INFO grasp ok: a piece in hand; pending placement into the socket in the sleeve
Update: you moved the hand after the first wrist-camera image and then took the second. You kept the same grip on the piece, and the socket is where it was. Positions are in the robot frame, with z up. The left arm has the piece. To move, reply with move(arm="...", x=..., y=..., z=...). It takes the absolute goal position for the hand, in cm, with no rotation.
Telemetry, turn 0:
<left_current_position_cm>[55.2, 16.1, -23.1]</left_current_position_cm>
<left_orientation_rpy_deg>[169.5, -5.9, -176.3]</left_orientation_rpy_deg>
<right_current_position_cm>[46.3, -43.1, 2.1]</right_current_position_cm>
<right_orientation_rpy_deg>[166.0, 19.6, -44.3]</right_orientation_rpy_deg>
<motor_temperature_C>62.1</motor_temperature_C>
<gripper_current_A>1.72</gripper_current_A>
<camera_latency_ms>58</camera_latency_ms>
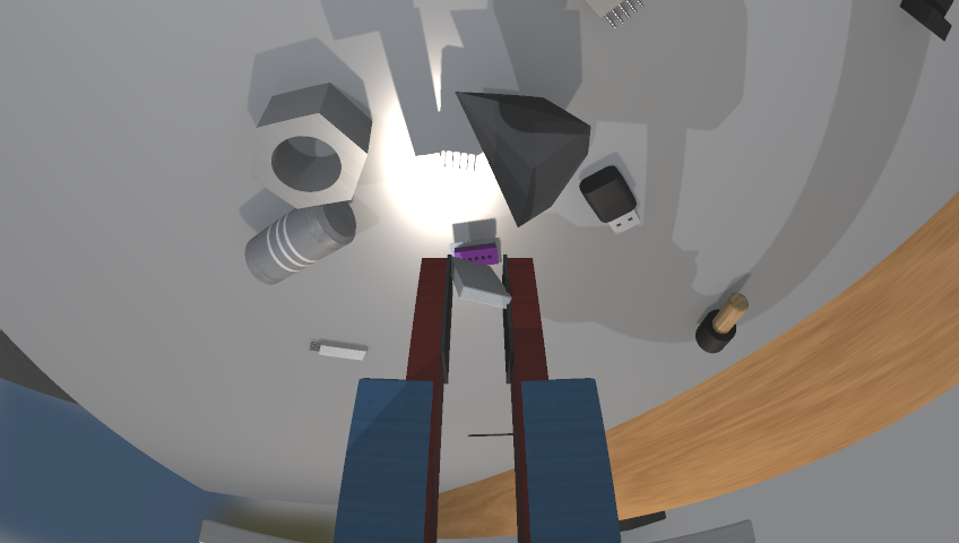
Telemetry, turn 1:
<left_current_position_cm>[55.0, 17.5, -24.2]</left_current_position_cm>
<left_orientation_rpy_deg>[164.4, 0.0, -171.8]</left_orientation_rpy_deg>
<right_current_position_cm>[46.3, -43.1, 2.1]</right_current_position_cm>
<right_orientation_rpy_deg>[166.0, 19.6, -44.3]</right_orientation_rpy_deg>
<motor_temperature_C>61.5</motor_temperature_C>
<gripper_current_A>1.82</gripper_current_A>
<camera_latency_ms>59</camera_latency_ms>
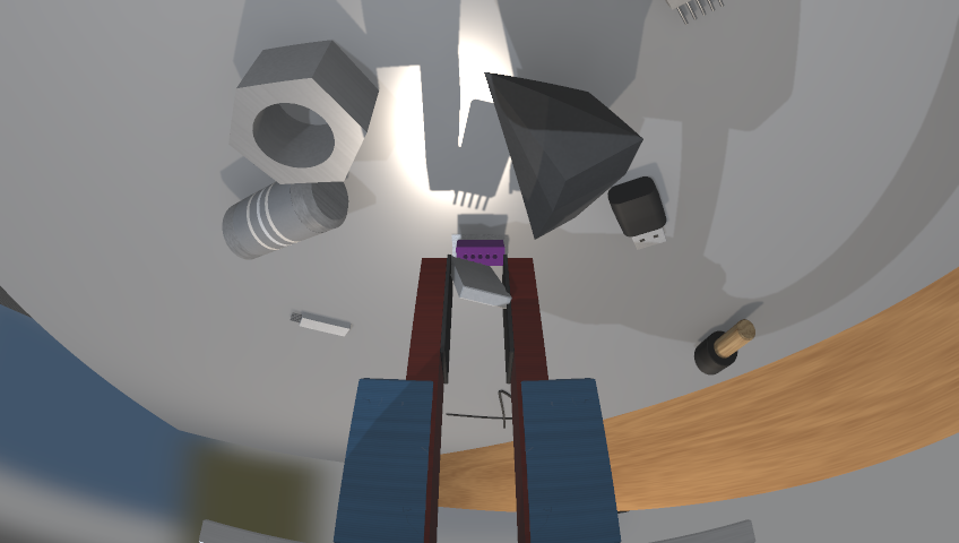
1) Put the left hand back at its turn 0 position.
move(arm="left", x=55.2, y=16.1, z=-23.1)

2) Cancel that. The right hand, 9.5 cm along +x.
move(arm="right", x=55.8, y=-43.1, z=2.1)
